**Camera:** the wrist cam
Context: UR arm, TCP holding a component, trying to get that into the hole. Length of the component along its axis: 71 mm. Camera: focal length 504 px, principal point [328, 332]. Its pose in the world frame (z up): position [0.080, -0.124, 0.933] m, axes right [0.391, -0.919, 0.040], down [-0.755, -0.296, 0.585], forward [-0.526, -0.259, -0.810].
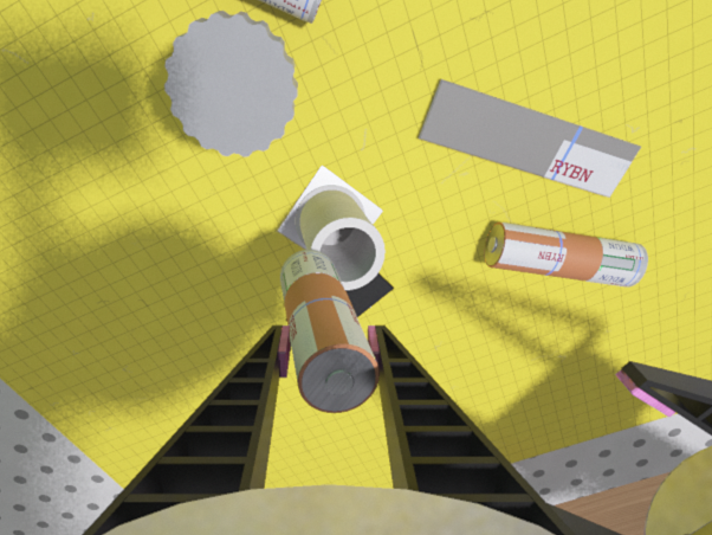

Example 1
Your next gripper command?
Move the component 16.6 mm to the right and 1.0 mm toward the viewer. Then push it straight in.
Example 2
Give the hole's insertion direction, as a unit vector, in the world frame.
[-0.16, 0.04, -0.99]
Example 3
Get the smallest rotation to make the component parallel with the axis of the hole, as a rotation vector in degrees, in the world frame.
[-1, 0, 0]
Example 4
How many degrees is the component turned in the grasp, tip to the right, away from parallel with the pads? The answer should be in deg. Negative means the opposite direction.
-8
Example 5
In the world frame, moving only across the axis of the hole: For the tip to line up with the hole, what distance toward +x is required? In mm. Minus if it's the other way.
11.7
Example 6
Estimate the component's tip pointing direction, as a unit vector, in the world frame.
[-0.16, 0.05, -0.99]
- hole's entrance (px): [347, 255]
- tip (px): [308, 276]
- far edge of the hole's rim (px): [356, 280]
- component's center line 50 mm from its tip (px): [327, 341]
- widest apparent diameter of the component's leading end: 56 px
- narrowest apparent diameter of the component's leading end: 52 px
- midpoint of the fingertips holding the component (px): [328, 337]
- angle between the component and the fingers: 8°
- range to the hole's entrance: 19.1 cm
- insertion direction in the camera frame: [-0.14, -0.47, 0.87]
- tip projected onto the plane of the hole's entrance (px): [307, 273]
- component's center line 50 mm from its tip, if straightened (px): [325, 341]
